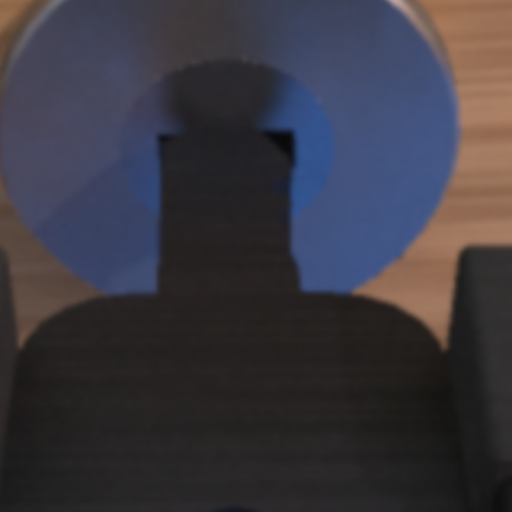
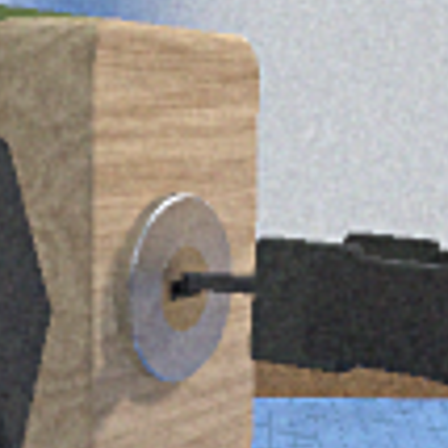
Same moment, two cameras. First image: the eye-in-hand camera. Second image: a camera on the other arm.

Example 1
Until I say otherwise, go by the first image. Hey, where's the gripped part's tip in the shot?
(227, 134)
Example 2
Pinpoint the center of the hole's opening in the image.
(227, 151)
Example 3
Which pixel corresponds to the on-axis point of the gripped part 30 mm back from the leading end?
(232, 443)
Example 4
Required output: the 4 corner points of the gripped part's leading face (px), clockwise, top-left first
(207, 117), (246, 117), (246, 150), (208, 150)
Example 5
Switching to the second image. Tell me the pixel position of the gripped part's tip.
(186, 279)
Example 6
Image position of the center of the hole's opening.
(185, 288)
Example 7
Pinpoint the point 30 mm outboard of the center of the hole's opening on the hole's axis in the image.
(344, 305)
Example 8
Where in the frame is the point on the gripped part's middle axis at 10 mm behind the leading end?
(237, 283)
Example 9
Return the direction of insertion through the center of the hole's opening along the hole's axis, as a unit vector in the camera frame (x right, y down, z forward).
[-0.90, -0.09, 0.43]
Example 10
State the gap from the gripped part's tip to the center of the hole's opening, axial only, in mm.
0 mm
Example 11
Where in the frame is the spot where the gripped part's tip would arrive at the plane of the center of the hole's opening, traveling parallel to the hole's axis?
(185, 279)
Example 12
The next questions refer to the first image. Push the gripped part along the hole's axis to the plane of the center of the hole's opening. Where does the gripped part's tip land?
(227, 132)
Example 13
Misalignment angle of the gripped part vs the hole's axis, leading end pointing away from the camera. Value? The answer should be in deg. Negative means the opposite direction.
1
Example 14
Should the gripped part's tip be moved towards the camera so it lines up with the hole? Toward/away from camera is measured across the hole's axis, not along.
No
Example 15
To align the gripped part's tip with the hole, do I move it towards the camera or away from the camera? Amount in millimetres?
Away, 2 mm
